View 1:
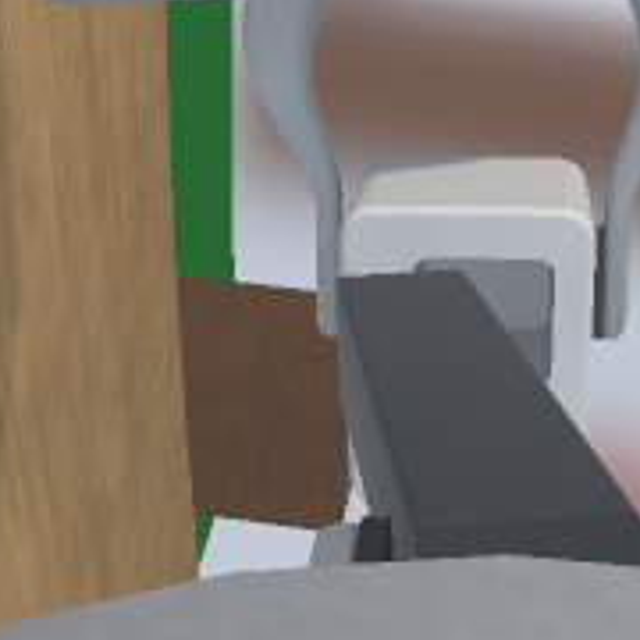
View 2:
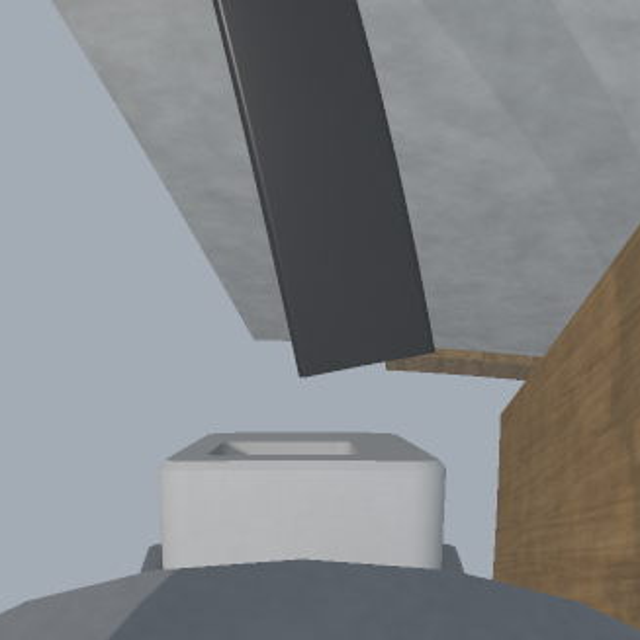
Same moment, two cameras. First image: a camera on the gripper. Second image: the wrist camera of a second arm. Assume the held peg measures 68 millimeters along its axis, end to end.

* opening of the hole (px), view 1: (483, 323)
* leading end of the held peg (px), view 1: (402, 335)
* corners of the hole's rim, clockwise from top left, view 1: (413, 257), (555, 259), (551, 387), (415, 385)
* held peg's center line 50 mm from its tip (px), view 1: (480, 510)
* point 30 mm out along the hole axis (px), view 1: (476, 433)
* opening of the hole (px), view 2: (284, 447)
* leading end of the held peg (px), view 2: (361, 359)
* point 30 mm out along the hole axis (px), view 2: (284, 209)
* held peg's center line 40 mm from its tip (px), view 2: (291, 45)
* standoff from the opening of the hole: 11 mm
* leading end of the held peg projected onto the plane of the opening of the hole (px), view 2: (360, 450)
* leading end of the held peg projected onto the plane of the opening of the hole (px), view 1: (409, 301)
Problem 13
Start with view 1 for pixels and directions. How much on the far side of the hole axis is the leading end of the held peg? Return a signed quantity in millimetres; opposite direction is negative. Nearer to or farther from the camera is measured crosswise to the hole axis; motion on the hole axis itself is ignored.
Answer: -2
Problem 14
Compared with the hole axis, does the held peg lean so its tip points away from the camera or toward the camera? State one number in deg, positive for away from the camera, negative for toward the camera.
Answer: 8
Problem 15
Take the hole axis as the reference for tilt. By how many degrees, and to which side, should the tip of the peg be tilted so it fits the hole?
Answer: 11° to the right
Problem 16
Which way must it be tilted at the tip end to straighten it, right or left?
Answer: right
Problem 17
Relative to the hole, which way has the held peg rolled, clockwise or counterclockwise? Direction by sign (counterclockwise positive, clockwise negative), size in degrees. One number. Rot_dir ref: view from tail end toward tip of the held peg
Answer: 0
